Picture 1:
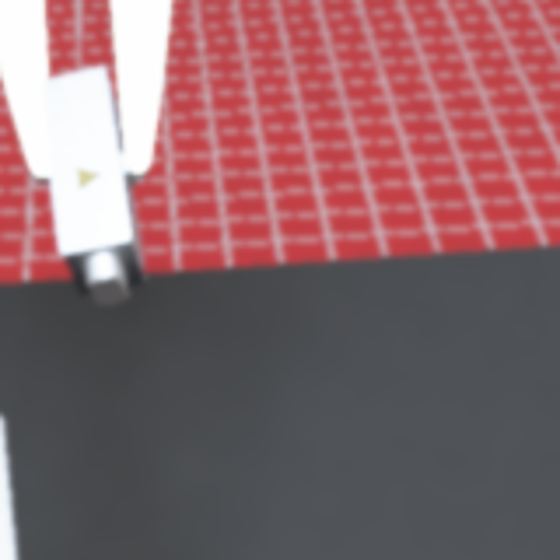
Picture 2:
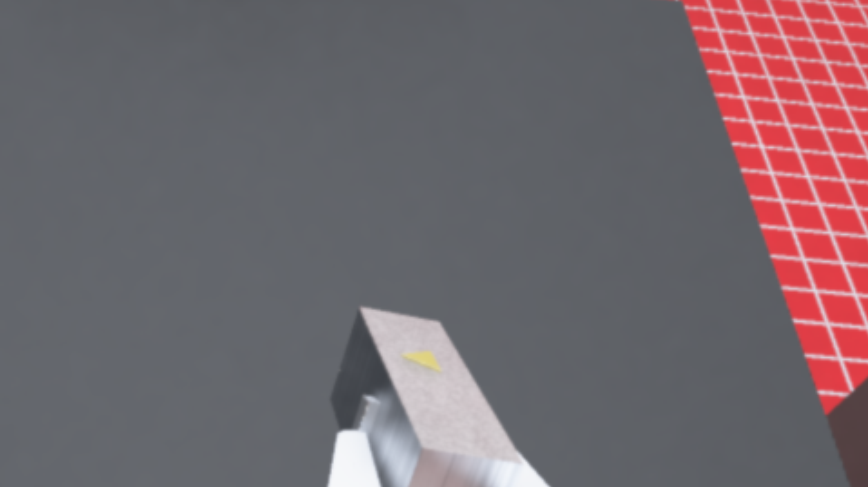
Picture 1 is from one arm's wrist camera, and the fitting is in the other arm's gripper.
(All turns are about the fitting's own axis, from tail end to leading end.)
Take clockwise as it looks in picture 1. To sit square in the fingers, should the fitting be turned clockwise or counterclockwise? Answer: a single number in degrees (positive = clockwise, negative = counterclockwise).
13
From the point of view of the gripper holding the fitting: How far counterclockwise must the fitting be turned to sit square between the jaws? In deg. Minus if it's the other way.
13
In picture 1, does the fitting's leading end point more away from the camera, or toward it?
Toward
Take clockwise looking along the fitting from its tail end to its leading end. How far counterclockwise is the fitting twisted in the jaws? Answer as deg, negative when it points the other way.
-13
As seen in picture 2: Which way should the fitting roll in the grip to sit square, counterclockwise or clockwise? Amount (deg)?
13° counterclockwise
